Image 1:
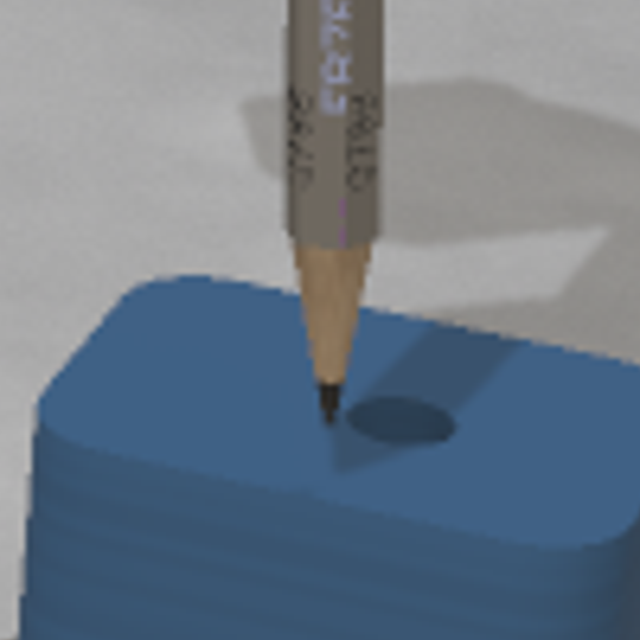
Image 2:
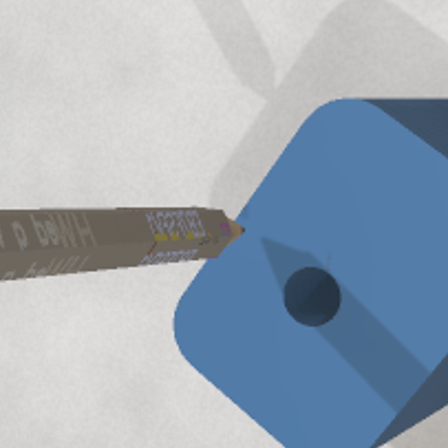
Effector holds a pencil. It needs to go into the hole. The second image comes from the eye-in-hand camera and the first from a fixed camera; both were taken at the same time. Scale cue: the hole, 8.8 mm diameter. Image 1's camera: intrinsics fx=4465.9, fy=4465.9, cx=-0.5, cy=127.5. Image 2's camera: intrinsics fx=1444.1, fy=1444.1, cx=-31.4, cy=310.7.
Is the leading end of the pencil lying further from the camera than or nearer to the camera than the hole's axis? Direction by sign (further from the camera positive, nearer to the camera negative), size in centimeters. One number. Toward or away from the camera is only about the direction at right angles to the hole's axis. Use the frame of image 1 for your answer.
-1.20

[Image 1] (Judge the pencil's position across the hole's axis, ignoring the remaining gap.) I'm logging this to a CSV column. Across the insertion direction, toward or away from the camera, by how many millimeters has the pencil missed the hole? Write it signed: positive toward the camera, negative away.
12.0

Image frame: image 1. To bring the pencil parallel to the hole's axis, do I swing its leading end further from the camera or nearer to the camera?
further

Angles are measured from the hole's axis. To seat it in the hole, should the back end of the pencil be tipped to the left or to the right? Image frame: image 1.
right

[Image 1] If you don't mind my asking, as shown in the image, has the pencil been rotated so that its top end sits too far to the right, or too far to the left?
Its top end sits 5° too far to the left.
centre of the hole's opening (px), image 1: (401, 421)
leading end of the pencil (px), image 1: (329, 424)
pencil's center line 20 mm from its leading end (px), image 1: (333, 177)
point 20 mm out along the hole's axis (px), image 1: (428, 190)
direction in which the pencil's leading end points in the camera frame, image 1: [0.01, 0.95, 0.32]
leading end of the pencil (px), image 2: (242, 230)
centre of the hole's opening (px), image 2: (311, 296)
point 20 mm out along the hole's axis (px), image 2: (258, 313)
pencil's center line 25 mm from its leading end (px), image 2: (182, 233)
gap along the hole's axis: 0.48 cm
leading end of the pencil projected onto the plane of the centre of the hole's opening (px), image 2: (255, 227)
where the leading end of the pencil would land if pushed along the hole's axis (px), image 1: (323, 480)

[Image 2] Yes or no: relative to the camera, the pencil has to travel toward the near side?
Yes

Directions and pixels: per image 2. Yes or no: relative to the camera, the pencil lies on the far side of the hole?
Yes
